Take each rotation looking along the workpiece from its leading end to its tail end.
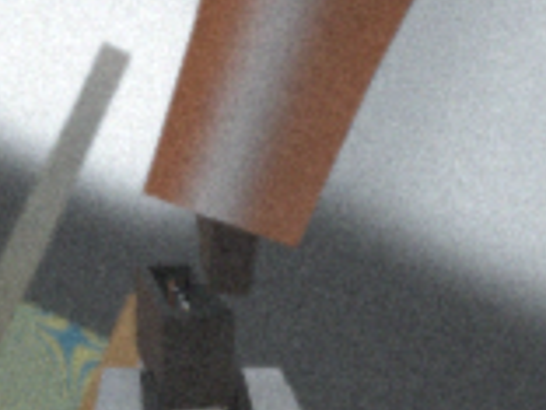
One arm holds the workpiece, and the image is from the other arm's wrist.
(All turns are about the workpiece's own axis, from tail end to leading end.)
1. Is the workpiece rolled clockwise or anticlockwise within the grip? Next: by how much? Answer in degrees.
14 degrees clockwise
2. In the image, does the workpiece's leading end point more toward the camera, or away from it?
away
